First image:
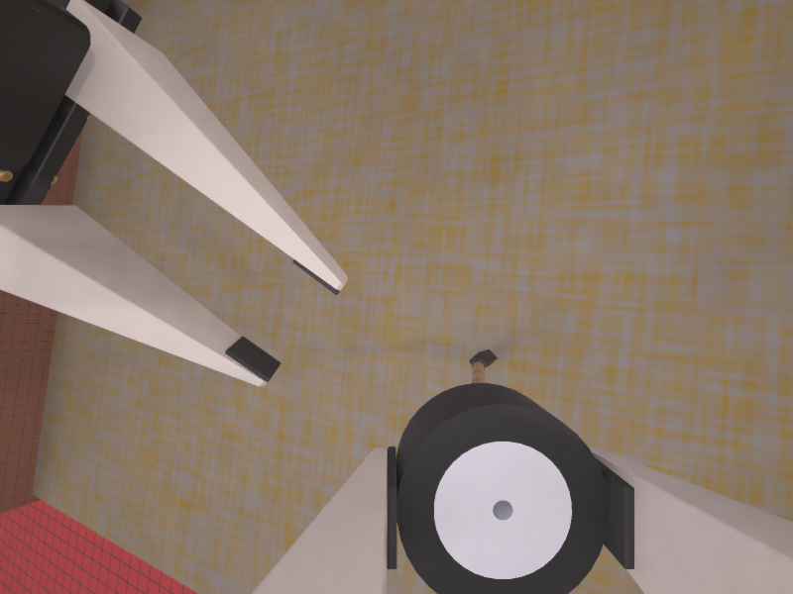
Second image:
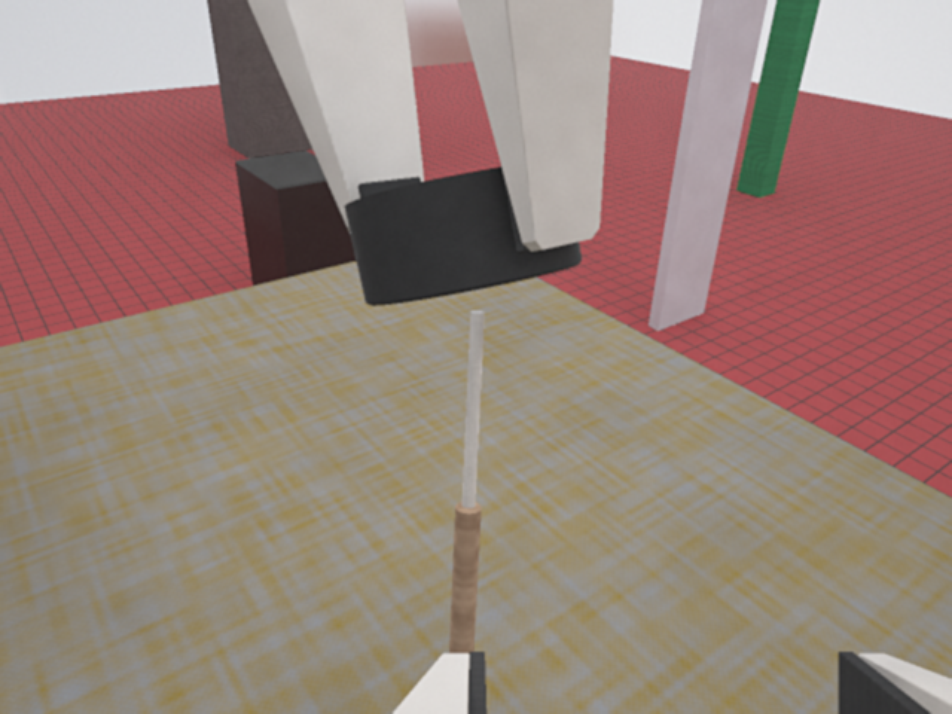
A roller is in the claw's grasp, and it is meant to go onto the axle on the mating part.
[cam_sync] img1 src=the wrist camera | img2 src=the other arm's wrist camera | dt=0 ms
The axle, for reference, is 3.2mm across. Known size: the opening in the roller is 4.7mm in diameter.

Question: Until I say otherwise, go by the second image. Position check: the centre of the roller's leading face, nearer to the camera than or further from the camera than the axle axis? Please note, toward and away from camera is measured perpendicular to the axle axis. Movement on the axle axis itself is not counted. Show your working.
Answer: The second image: leading end at (474, 283), axle at (477, 312)
The first image: leading end at (479, 466), axle at (481, 460)
Let g be the gap along the axis, d the offset away from the second image's camera, and s the offset to the right in the second image
s ≈ -1.1 mm
In the second image it looks 6.3 mm out along the axis: 0.98 g + 0.19 d = 6.3
In the first image it looks -0.4 mm across the axis (right is positive): 0.73 d - 0.68 s = -0.4
Solving: g = 6.7 mm, d = -1.6 mm
So: Nearer
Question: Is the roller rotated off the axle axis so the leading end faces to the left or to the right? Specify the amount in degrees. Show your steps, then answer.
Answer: Leading end at (474, 283)
20 mm back along its center line: (456, 194)
If it were straight, that would be at (478, 193)
The difference has a component of 21.5 px to the left
At about 4.55 px/mm, that's 21.5 / 4.55 = 4.7 mm
Its rear end leans asin(4.7 / 20) = 14° that way, so its leading end points to the right
So: Right, 14°
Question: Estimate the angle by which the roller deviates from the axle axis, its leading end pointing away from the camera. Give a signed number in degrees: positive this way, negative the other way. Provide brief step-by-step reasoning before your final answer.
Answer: If it were straight, the roller would be seen about 81° from end-on
It's seen about 87° from end-on
Its rear end leans 87 - 81 = 6° further from the camera, so its leading end points nearer to the camera
So: -6
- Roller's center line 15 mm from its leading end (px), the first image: (494, 494)
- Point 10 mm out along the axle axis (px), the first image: (481, 479)
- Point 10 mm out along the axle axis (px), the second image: (479, 268)
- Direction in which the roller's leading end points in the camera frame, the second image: [0.19, 0.97, 0.15]
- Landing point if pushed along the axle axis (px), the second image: (472, 313)
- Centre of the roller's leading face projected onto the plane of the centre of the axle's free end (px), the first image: (479, 454)
